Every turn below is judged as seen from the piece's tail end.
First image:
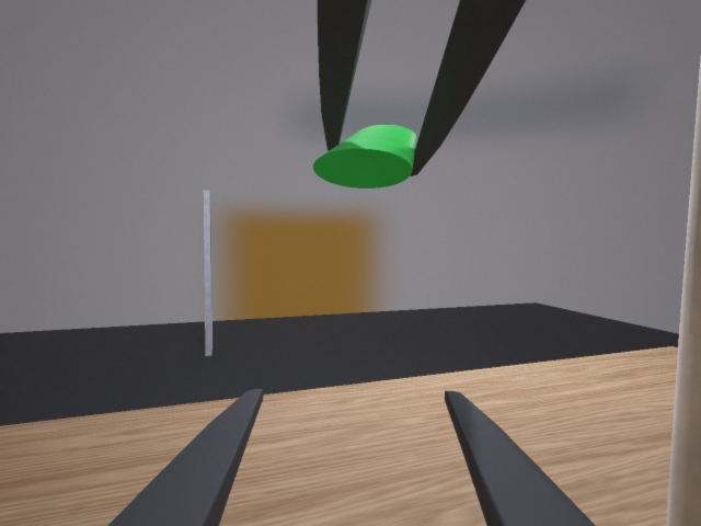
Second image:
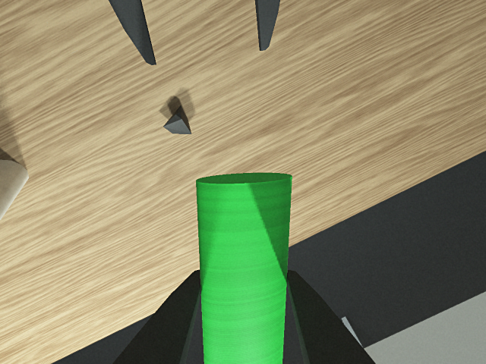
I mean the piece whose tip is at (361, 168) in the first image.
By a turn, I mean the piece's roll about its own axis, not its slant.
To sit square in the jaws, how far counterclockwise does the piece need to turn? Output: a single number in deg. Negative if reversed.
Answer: 13

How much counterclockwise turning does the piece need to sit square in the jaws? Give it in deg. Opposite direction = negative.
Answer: 13
